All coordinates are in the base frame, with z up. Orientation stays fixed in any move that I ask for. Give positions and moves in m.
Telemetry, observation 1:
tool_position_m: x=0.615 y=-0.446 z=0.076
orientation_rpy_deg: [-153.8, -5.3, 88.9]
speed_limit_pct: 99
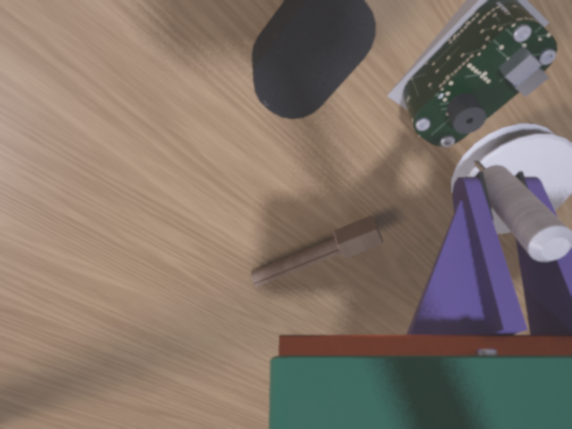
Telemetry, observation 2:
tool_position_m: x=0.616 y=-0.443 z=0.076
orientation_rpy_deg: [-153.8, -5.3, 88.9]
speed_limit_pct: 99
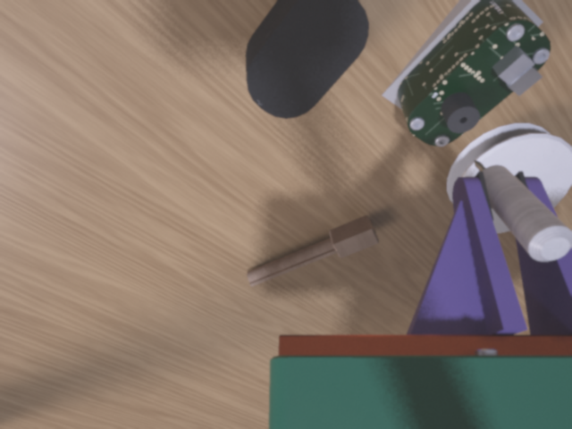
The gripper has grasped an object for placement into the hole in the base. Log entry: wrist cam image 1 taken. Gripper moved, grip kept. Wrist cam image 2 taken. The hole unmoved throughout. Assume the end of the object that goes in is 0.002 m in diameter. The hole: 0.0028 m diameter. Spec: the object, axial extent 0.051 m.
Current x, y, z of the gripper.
x=0.616 y=-0.443 z=0.076

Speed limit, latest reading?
99%

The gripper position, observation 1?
x=0.615 y=-0.446 z=0.076

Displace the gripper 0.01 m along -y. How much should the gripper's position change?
x=0.000 y=-0.010 z=0.000
